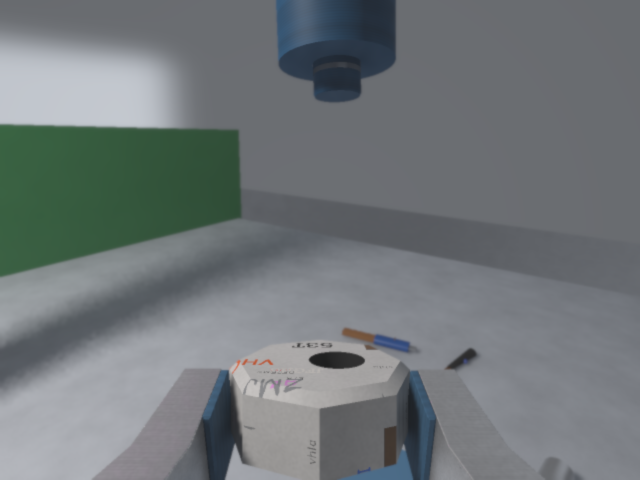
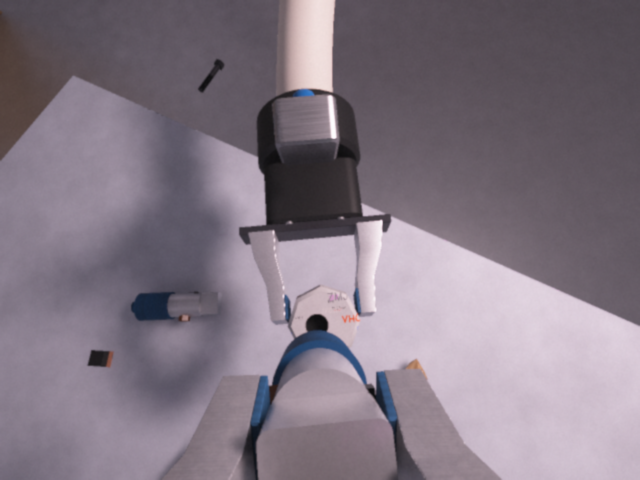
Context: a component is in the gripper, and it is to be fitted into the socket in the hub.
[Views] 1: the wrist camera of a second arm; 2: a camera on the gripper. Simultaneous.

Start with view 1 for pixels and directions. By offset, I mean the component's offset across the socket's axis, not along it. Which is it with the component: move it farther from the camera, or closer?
Move it closer to the camera, 3 mm.
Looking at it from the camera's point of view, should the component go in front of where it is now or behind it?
front
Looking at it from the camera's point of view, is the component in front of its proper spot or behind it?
behind
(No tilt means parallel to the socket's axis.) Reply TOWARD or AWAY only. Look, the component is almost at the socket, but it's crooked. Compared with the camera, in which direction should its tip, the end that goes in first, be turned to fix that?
TOWARD
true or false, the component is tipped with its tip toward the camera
false
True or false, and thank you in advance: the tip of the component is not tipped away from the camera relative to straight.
False
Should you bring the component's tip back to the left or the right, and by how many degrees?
The left, 2°
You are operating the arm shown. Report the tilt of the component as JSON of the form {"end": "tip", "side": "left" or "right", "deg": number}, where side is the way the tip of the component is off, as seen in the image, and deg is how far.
{"end": "tip", "side": "right", "deg": 2}
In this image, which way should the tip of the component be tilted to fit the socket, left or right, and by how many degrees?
Left, 2 degrees
